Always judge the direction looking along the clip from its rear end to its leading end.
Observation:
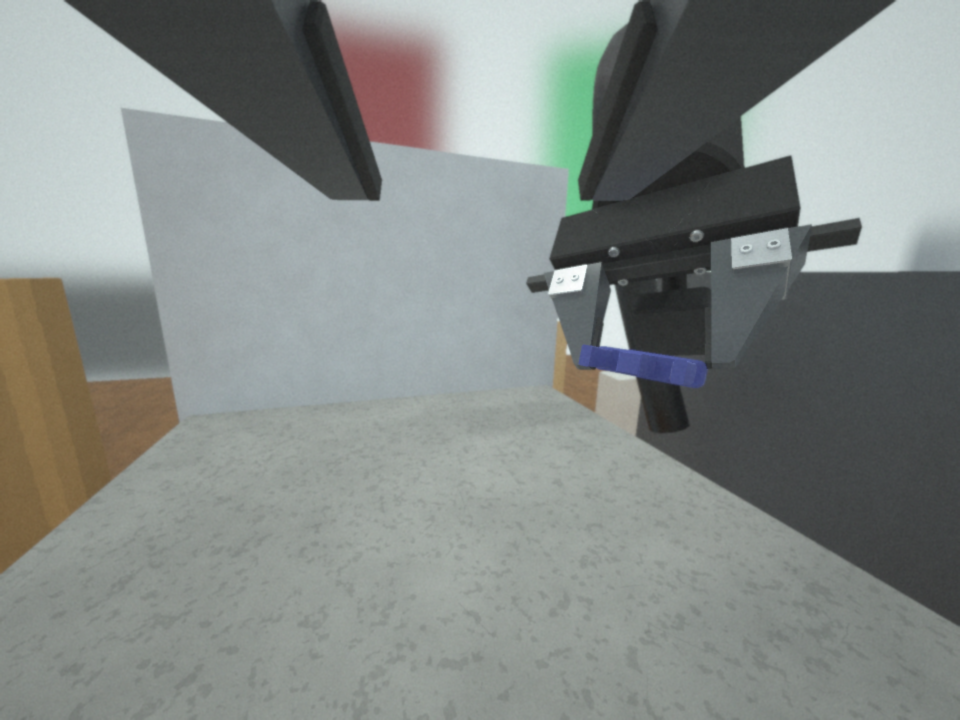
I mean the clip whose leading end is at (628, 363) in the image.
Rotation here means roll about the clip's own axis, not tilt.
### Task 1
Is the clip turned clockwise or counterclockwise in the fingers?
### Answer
Counterclockwise
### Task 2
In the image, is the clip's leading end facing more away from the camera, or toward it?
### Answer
Toward
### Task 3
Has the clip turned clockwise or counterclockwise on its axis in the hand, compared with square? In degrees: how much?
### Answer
Counterclockwise, 12°
